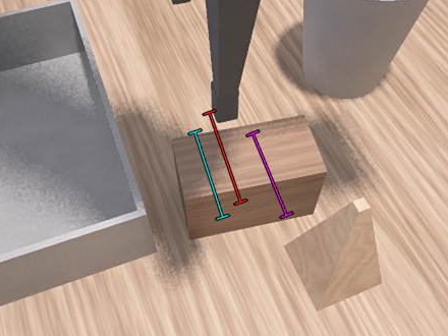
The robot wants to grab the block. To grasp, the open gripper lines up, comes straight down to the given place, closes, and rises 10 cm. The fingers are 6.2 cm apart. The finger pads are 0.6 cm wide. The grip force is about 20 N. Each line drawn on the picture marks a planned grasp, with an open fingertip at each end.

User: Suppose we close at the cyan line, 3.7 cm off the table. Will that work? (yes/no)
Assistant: yes
